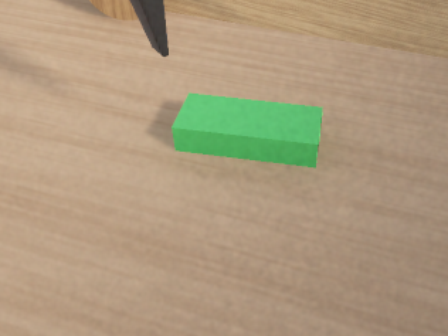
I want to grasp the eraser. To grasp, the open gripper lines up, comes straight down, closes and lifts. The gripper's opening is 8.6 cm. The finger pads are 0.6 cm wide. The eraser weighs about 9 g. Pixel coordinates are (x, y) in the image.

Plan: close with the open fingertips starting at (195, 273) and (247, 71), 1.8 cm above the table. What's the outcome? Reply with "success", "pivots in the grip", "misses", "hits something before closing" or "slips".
misses
